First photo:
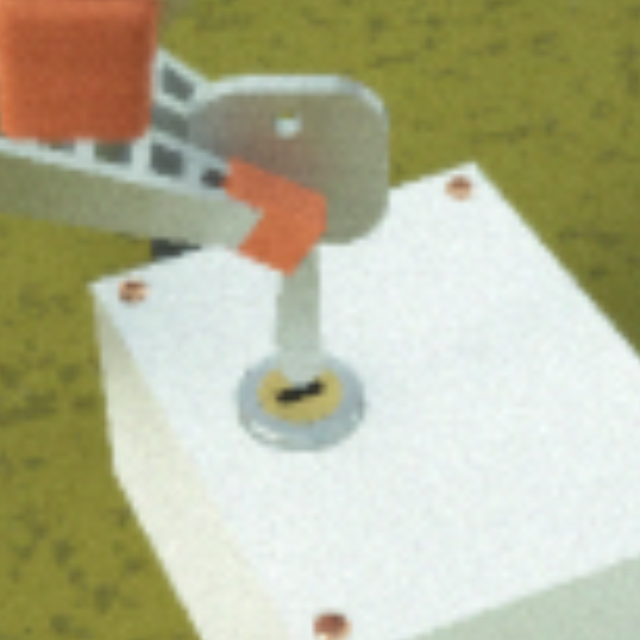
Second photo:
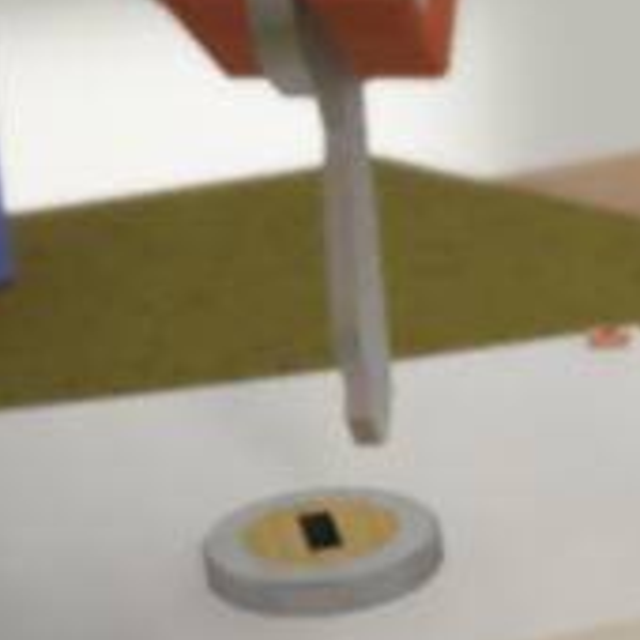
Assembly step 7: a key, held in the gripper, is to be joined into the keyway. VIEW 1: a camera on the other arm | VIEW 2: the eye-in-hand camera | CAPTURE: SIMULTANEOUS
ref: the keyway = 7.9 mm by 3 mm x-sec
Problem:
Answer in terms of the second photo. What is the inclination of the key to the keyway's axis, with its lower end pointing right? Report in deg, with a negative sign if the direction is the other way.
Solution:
0.0
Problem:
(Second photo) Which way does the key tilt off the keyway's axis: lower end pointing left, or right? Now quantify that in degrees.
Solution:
0.0 degrees
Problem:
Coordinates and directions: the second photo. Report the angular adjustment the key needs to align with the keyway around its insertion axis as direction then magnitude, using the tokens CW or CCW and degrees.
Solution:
CCW 26.2
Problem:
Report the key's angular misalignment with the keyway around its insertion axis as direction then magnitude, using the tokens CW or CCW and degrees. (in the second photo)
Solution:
CW 26.2
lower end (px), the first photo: x=299, y=380
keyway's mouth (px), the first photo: x=300, y=392
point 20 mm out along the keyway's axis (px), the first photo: x=295, y=296
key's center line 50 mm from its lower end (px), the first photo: x=286, y=117
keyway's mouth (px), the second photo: x=320, y=531
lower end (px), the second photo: x=372, y=440
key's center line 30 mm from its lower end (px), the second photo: x=336, y=65
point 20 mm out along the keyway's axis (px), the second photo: x=289, y=297
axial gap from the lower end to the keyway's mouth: 8.0 mm
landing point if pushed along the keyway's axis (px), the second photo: x=384, y=531
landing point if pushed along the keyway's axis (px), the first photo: x=300, y=418
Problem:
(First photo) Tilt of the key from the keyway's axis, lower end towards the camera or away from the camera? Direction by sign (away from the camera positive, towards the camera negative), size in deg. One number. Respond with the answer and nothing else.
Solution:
0.0
